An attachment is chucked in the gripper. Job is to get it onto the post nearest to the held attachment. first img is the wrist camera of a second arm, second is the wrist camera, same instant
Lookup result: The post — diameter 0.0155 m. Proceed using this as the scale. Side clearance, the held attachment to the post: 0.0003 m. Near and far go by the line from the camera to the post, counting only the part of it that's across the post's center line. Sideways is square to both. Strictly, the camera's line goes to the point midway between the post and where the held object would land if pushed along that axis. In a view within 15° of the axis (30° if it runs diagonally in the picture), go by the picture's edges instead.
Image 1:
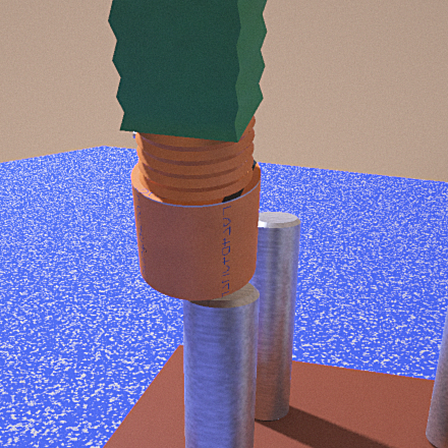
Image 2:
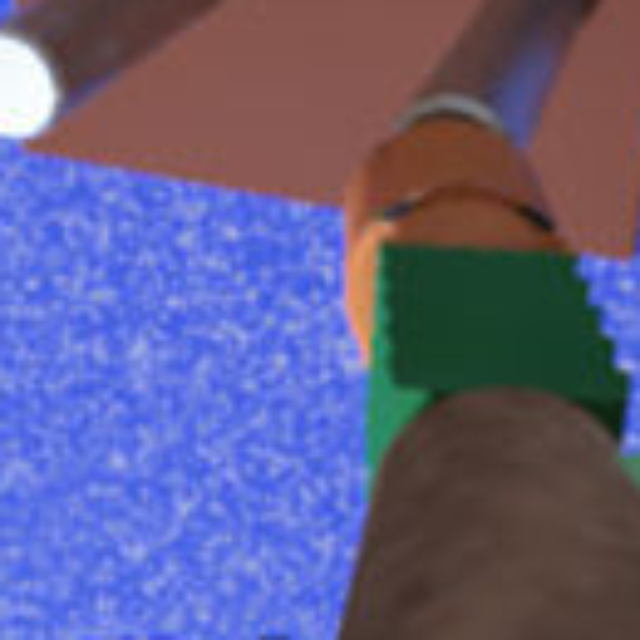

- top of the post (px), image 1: (221, 287)
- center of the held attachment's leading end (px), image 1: (197, 264)
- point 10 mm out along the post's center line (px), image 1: (221, 240)
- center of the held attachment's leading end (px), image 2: (444, 215)
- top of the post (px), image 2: (450, 161)
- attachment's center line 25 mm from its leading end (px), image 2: (463, 314)
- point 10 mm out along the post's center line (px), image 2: (430, 196)
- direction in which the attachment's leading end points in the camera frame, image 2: [0.00, -0.33, 0.94]
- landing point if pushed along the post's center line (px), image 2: (452, 198)
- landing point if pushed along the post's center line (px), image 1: (197, 286)
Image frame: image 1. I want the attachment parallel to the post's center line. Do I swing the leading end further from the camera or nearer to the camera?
nearer
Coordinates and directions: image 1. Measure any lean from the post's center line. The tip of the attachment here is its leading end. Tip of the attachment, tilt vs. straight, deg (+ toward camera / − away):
-17.1°
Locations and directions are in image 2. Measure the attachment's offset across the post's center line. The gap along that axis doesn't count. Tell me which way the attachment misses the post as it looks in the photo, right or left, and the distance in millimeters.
Right, 2.4 millimeters
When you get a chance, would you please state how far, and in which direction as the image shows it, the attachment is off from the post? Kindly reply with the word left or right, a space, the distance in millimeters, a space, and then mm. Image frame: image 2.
right 2.4 mm
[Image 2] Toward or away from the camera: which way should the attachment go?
Toward the camera
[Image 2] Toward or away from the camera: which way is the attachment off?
Away from the camera
